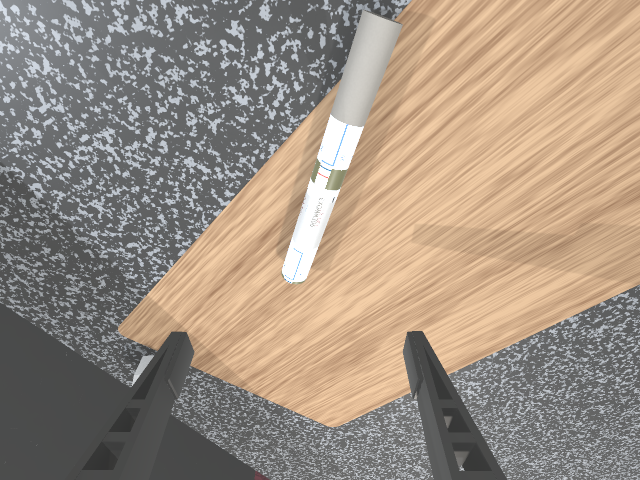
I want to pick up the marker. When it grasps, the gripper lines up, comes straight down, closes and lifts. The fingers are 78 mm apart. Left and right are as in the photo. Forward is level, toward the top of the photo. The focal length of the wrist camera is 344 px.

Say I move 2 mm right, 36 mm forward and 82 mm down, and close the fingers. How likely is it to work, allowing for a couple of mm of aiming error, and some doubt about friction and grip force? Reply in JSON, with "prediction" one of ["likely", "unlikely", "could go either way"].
{"prediction": "likely"}
